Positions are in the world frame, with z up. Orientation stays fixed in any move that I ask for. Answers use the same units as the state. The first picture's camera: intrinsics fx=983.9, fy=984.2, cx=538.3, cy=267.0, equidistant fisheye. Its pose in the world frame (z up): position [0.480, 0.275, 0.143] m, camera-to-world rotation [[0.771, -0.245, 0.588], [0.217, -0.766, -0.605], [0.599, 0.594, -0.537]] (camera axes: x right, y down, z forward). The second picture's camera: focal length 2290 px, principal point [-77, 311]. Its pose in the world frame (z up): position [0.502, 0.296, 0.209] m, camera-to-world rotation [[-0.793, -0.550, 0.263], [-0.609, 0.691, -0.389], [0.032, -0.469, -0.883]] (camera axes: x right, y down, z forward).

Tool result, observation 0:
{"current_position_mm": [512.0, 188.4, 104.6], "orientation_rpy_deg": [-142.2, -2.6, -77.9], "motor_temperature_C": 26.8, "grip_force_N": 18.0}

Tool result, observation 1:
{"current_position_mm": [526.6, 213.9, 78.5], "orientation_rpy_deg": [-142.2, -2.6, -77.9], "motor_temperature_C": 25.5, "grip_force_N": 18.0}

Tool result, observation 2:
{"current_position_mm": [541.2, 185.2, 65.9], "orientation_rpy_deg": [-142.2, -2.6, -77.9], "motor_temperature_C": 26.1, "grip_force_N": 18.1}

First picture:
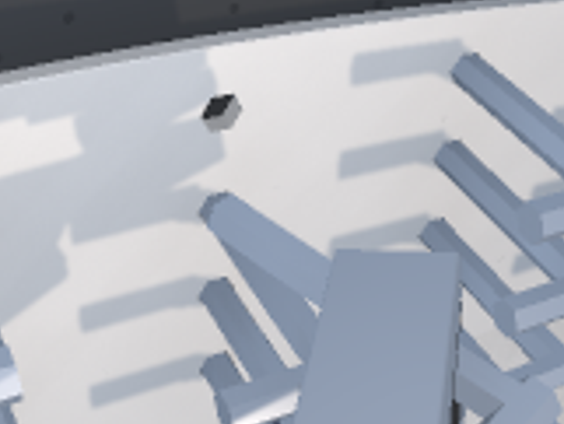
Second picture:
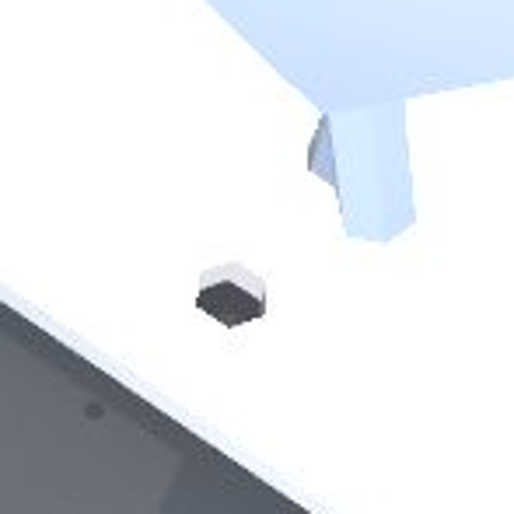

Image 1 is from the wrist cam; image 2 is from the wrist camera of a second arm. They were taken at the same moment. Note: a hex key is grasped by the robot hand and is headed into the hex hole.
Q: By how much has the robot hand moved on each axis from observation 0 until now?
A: [29.2, -3.2, -38.7]
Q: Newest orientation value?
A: [-142.2, -2.6, -77.9]
